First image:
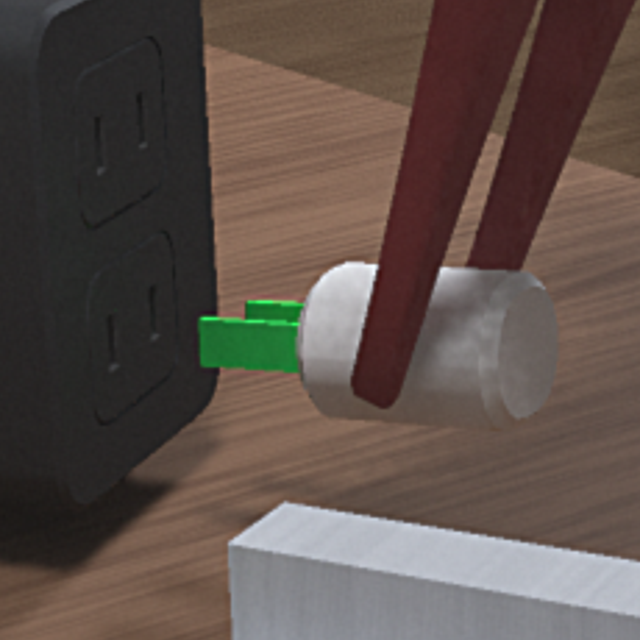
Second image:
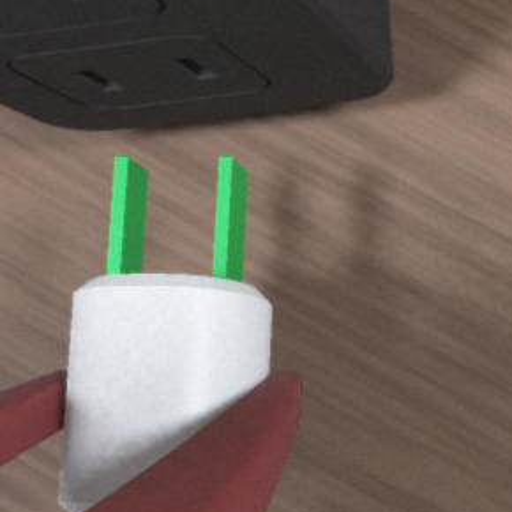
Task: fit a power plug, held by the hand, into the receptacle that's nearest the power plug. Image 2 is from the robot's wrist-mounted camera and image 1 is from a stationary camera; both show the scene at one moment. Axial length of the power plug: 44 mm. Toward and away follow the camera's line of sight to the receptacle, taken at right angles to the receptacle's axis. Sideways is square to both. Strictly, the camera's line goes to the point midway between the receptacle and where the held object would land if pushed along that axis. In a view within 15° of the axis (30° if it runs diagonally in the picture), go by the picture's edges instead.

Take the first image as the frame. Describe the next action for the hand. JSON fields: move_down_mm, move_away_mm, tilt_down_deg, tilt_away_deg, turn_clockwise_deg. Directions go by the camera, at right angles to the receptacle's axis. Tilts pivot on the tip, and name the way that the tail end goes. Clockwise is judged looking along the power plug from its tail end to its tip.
{"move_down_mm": 0.3, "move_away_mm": -4.1, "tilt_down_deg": 1, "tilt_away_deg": 6, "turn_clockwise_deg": -7}
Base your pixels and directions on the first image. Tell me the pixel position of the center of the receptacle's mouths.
x=134, y=326
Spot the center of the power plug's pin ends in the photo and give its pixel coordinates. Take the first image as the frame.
x=224, y=332
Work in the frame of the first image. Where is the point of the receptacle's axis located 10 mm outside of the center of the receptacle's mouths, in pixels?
x=202, y=332
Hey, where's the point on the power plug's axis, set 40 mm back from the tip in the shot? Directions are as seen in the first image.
x=499, y=350
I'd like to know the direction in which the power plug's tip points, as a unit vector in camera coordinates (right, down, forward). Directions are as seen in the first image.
[-0.87, -0.03, 0.49]
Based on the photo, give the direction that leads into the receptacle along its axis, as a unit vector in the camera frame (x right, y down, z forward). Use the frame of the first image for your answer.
[-0.91, -0.06, 0.40]
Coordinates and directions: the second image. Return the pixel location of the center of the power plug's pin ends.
x=183, y=161
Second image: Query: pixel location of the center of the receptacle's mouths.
x=145, y=75
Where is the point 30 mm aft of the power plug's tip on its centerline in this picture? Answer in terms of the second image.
x=169, y=400
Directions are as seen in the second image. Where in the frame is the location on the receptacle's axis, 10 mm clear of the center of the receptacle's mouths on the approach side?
x=148, y=152
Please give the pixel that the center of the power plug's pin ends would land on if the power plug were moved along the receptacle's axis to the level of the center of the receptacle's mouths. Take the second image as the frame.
x=179, y=74
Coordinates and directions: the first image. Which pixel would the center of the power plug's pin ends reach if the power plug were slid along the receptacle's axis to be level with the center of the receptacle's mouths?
x=147, y=325
